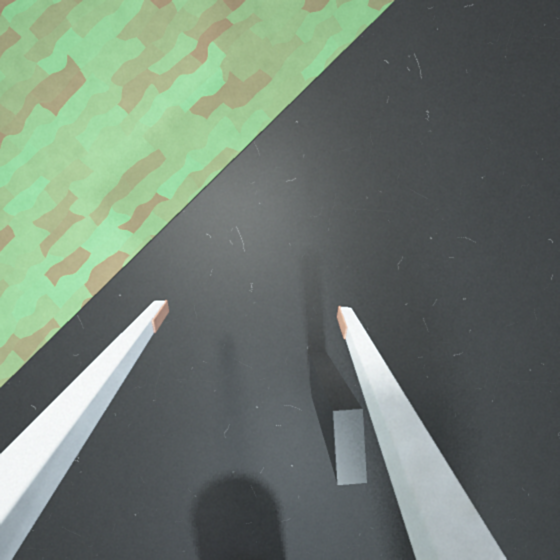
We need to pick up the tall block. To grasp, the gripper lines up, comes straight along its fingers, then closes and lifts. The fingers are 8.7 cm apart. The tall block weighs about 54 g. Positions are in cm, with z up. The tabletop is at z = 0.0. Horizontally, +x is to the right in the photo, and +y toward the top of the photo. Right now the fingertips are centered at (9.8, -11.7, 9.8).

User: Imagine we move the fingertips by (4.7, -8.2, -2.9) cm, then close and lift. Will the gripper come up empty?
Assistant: No

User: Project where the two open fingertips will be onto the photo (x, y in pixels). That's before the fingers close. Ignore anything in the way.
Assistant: (263, 430) and (400, 433)

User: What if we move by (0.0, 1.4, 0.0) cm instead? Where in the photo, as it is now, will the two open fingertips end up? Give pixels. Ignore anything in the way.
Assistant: (168, 278) and (338, 284)

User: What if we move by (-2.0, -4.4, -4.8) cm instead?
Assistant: (166, 360) and (293, 364)

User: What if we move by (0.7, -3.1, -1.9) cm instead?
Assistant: (194, 354) and (342, 358)

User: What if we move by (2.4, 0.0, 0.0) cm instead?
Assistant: (215, 305) and (383, 311)

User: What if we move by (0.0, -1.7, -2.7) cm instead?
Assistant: (185, 327) and (327, 332)

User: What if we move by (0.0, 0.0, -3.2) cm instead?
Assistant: (187, 299) and (326, 304)

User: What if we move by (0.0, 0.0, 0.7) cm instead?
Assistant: (163, 307) and (340, 313)

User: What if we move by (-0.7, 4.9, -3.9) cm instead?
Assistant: (180, 221) and (314, 227)
